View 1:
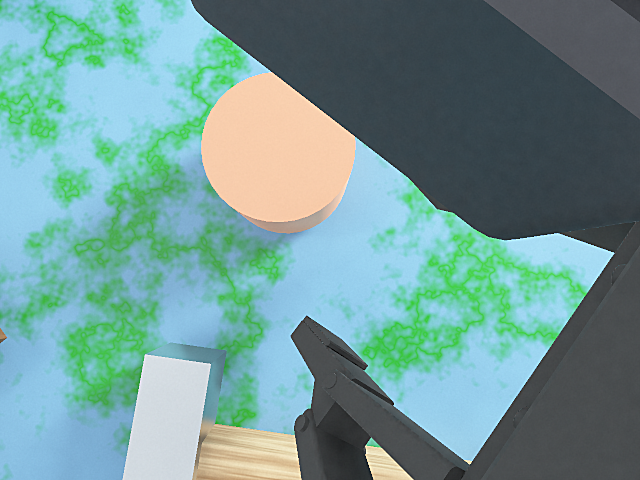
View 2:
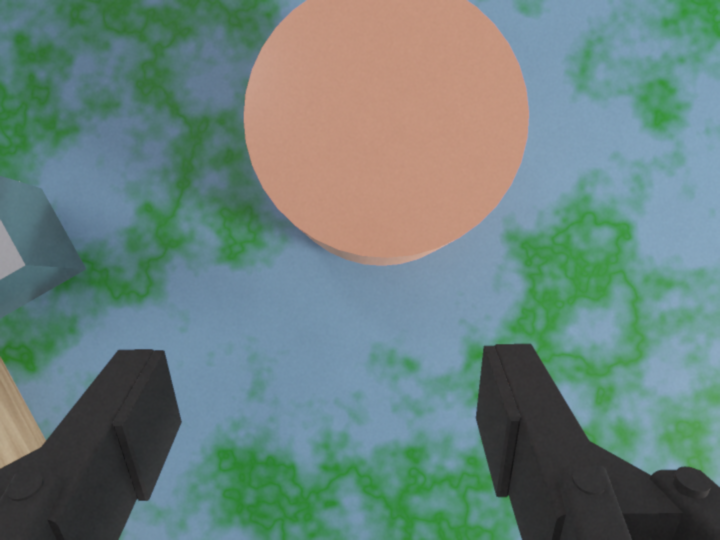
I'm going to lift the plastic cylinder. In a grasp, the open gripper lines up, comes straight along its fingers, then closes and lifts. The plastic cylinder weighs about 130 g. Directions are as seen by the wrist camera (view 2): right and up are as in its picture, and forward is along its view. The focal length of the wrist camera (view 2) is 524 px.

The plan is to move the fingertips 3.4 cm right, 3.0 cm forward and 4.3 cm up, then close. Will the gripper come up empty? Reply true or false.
true
